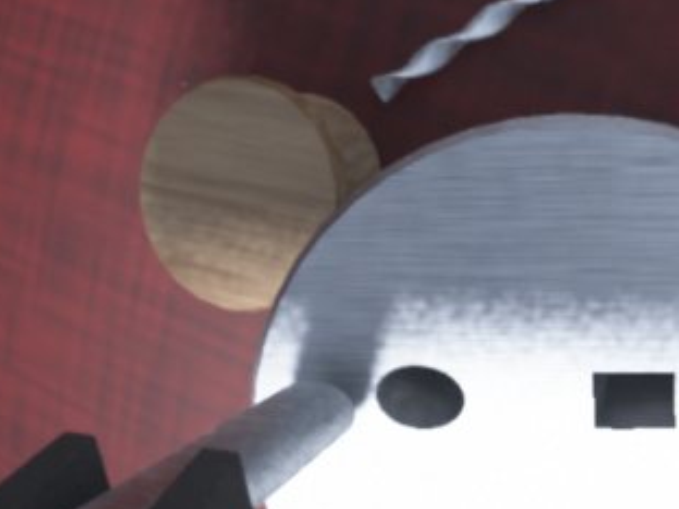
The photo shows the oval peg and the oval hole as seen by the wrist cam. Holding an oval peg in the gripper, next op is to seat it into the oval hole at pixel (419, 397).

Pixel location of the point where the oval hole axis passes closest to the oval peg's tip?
(409, 408)

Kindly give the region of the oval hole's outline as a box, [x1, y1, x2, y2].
[375, 366, 463, 429]

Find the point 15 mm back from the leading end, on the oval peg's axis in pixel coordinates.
(278, 436)

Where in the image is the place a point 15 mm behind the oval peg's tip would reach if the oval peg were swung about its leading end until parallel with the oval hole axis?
(278, 439)

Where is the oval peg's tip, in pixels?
(314, 411)

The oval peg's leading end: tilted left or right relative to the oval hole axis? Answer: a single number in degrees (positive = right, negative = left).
0

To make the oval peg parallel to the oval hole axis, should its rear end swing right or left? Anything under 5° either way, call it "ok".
ok

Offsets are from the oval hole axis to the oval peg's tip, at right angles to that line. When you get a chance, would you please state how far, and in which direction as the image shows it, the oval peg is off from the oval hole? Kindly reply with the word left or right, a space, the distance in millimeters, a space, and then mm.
left 17.4 mm

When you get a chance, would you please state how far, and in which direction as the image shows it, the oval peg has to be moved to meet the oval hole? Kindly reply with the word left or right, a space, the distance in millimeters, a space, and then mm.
right 17.4 mm

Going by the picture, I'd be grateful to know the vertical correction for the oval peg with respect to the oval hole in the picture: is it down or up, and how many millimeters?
Up, 1.6 mm

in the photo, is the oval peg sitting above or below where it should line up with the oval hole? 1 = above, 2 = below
2

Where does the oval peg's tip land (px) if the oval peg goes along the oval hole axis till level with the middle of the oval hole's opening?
(326, 401)

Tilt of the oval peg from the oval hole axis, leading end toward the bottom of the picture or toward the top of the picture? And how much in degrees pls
down, 2°

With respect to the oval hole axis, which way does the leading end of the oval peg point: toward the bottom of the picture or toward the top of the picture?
down
